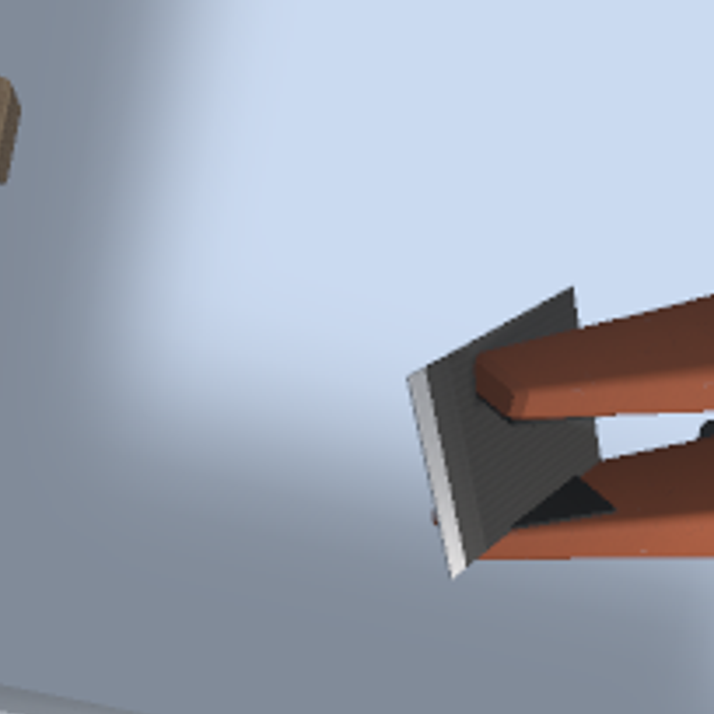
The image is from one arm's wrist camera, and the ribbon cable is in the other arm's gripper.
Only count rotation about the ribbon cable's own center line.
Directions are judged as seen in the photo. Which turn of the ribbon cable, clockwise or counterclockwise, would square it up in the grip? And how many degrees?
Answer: clockwise, 29.0 degrees
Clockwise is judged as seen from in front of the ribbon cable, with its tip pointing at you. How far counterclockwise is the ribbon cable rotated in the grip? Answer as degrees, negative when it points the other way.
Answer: 29.0
